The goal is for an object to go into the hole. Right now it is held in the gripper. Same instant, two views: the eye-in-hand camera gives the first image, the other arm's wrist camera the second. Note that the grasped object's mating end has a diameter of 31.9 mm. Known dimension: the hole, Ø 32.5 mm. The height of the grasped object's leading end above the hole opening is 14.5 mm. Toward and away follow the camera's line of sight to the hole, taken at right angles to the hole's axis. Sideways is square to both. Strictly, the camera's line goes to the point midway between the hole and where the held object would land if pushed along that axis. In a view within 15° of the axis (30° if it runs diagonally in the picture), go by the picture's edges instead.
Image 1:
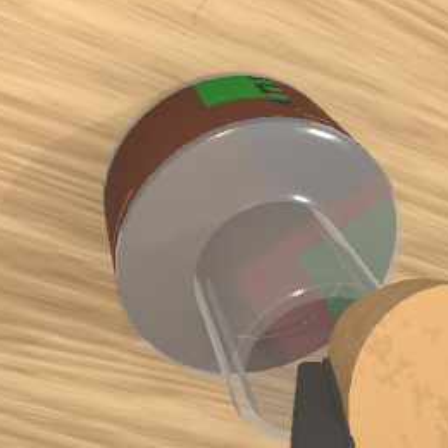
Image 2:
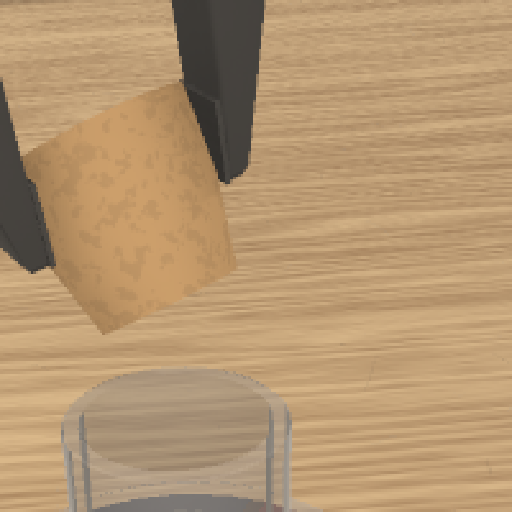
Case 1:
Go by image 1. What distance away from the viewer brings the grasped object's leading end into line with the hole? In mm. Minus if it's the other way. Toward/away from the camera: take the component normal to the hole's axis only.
7
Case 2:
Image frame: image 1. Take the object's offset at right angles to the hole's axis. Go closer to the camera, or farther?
Farther.
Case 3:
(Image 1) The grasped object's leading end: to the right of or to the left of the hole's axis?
right
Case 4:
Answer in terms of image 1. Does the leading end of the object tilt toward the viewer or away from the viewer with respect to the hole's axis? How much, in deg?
away, 31°
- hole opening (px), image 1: (322, 366)
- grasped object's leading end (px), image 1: (399, 365)
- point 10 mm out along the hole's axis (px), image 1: (344, 407)
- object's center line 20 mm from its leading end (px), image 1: (446, 398)
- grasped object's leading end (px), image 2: (169, 301)
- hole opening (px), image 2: (175, 419)
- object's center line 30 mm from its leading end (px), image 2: (90, 132)
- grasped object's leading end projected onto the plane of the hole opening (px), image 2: (173, 378)
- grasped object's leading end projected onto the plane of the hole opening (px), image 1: (361, 309)
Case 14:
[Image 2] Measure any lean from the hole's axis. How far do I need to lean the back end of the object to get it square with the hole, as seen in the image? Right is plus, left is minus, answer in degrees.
23°
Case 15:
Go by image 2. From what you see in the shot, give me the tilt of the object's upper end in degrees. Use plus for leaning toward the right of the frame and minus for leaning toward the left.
-23°
